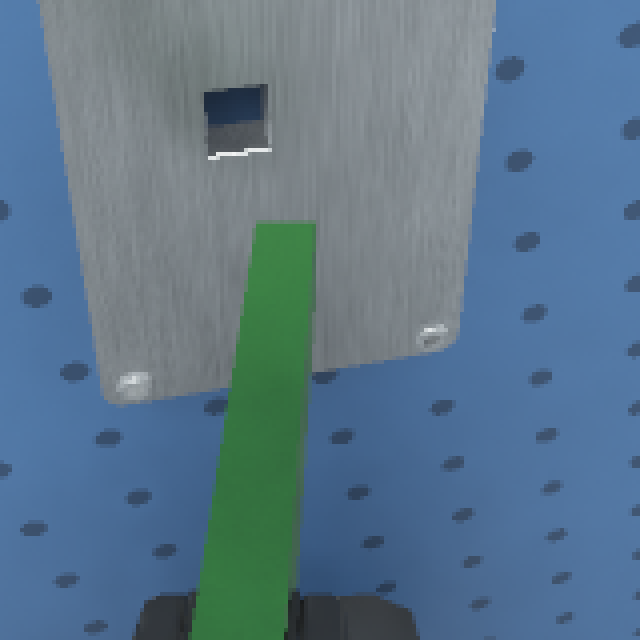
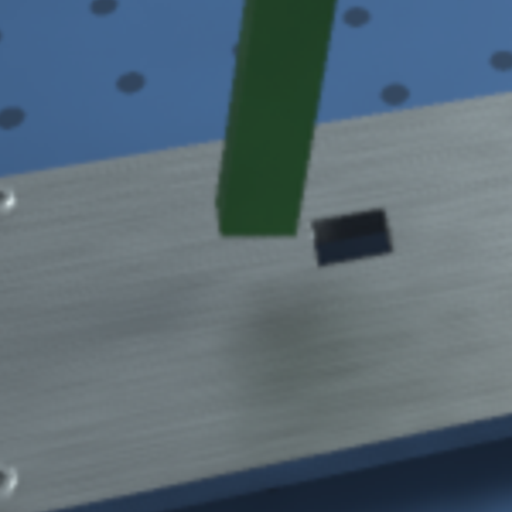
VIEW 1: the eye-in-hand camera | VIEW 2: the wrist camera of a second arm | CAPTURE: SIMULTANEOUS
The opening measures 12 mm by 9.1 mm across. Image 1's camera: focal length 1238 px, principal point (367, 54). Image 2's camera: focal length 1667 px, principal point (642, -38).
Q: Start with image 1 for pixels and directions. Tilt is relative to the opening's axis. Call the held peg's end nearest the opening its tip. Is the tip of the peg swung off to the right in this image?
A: Yes.

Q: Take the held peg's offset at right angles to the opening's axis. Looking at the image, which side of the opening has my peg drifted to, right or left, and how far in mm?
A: Right, 2.3 mm

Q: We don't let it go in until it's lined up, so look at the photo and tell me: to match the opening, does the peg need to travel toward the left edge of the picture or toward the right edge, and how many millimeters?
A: Toward the left edge, 2.3 mm

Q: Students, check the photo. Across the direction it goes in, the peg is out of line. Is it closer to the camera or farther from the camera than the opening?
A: Farther

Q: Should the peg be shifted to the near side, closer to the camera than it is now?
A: Yes

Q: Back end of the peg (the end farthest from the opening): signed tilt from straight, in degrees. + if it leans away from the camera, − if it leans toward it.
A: -16.5°
